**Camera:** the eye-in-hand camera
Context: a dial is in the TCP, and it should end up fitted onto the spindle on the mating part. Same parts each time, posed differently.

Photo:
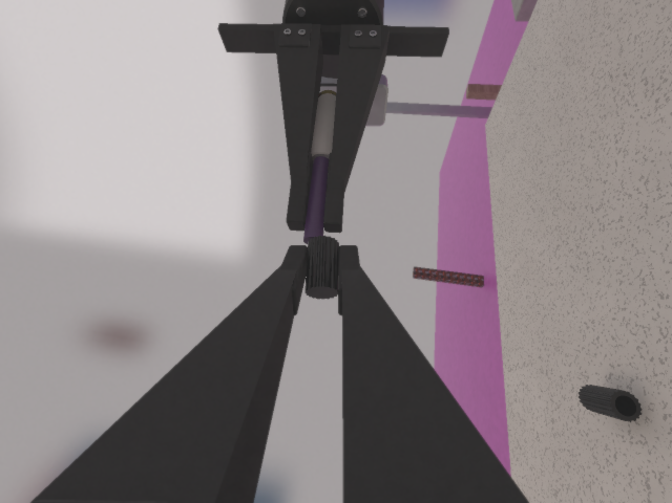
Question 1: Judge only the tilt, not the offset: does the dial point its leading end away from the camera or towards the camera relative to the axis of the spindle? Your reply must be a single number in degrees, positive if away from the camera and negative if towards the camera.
+5

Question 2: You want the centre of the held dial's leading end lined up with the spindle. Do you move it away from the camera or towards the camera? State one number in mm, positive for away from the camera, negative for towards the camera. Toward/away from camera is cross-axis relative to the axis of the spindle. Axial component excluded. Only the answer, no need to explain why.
+1.1

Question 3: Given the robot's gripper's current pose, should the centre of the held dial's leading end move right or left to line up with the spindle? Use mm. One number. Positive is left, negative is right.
+4.9
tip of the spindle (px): (313, 241)
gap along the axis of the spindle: 1.2 mm

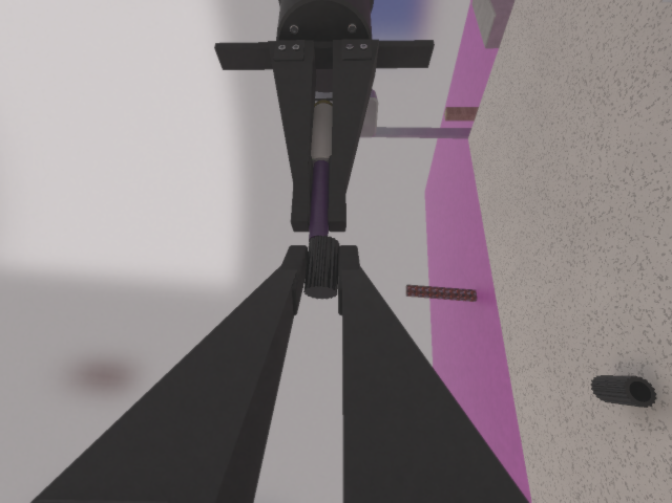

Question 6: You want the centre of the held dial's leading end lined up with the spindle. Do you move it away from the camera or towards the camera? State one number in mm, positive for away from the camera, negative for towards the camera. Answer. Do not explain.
+0.6

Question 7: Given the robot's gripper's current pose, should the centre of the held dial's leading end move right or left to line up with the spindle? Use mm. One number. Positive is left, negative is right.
+2.7
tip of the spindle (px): (318, 240)
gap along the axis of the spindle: 1.9 mm

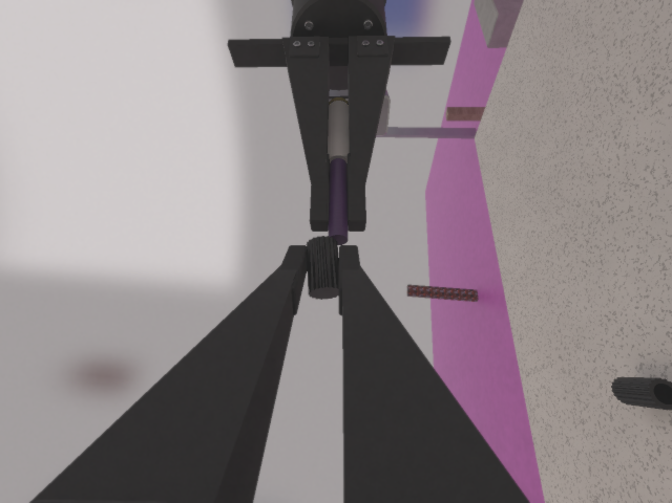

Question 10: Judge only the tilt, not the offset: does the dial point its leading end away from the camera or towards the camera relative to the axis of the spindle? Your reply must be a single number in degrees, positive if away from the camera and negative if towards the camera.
-2

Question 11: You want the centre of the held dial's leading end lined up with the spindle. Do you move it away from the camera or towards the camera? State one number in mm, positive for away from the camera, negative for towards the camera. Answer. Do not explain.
-2.1

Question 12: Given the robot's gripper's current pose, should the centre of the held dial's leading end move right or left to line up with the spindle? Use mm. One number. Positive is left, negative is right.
-7.2
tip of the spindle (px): (337, 240)
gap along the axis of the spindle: 0.8 mm

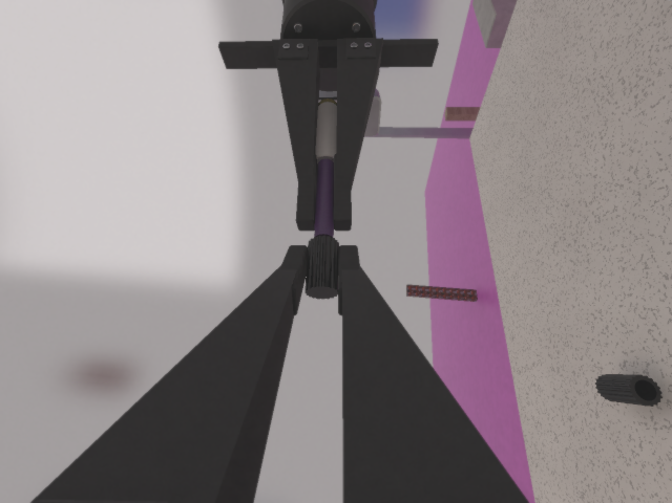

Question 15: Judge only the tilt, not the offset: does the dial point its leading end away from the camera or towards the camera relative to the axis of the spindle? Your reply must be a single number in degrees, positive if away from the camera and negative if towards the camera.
0

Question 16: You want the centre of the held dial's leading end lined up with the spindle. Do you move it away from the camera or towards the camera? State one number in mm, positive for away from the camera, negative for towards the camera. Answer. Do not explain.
0.0

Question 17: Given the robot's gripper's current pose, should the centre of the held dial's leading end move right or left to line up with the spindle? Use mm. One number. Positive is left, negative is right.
0.0
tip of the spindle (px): (323, 239)
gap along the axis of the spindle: 2.4 mm

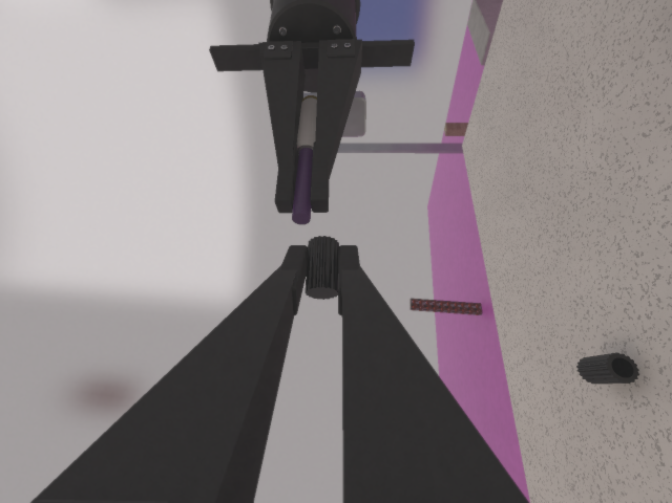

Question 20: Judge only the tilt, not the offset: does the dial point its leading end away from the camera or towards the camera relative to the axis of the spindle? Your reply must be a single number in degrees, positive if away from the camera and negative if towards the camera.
-4

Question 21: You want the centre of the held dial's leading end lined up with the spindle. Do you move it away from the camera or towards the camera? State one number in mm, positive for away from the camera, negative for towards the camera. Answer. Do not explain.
+1.2

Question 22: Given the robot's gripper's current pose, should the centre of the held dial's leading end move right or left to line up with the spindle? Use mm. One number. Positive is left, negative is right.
+11.1
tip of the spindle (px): (301, 219)
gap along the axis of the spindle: 14.3 mm

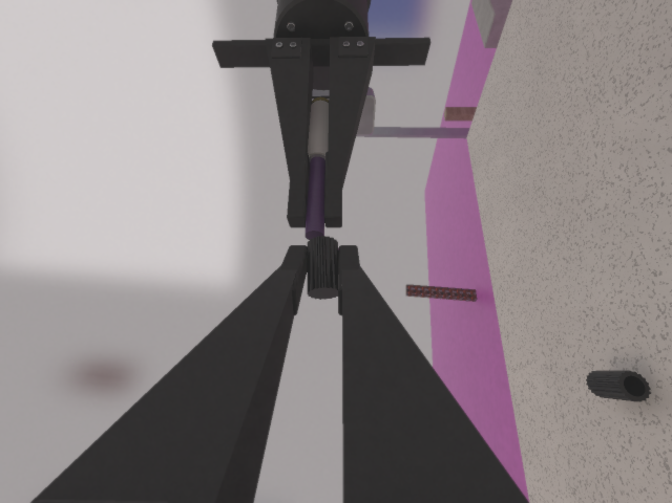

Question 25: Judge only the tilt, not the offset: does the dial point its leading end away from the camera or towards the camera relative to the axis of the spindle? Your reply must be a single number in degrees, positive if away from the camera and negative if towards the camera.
-2

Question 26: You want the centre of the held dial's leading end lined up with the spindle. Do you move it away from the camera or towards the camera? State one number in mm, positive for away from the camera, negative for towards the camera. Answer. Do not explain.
+0.7

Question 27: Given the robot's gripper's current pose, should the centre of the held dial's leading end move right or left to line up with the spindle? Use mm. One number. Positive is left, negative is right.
+3.8
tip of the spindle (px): (314, 236)
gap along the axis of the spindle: 4.4 mm
